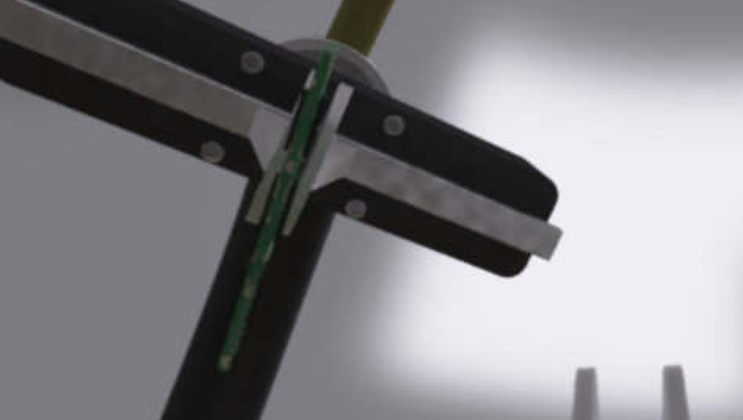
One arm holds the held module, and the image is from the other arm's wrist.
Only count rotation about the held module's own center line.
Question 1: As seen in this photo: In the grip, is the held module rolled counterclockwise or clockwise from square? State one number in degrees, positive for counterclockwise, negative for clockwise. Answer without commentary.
5.5
